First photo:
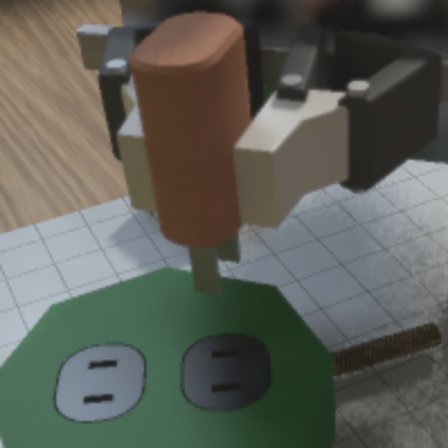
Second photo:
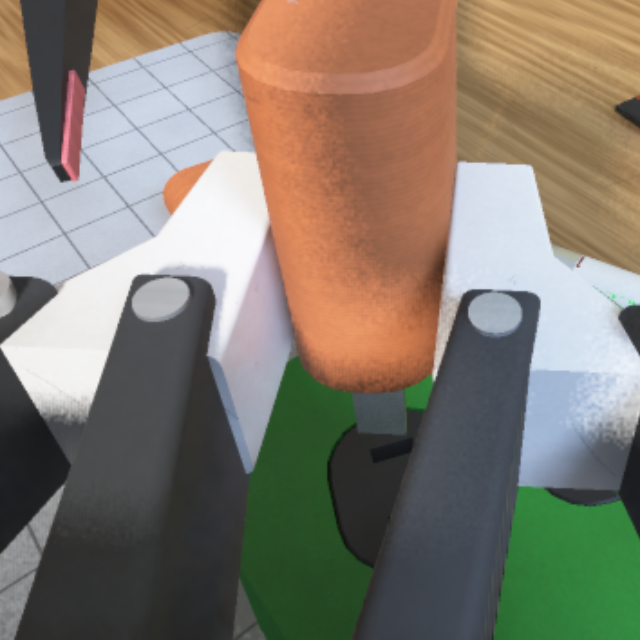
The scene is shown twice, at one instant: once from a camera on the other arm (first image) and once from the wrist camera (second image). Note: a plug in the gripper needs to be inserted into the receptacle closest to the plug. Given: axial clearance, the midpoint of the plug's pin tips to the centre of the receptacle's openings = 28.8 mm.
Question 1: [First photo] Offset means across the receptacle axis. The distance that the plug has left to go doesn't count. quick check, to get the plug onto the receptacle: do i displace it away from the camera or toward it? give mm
toward the camera, 2 mm

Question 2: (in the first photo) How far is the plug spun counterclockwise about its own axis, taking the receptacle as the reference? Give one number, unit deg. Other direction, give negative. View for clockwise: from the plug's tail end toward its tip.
-22

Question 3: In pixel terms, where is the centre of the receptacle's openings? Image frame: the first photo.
(225,370)

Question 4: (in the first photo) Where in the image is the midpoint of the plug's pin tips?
(218,276)

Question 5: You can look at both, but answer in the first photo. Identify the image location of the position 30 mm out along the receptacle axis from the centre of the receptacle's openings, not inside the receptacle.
(212,278)

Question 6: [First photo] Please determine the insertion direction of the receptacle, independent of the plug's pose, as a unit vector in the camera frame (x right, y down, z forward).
[0.05, 0.74, 0.67]

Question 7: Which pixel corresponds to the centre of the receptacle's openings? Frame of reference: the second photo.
(402,482)

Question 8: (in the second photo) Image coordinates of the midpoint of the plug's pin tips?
(389,390)

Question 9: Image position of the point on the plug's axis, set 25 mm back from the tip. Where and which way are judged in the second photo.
(377,262)

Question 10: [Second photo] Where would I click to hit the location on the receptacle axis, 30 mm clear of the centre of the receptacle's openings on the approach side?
(393,370)

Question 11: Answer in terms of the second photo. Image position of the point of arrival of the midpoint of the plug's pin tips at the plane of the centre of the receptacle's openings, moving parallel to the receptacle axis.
(399,497)

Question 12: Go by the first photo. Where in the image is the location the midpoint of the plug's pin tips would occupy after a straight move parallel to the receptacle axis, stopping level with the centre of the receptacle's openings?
(230,363)

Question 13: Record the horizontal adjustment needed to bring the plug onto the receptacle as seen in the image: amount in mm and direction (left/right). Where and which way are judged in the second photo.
1 mm right

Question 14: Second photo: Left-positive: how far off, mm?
1 mm
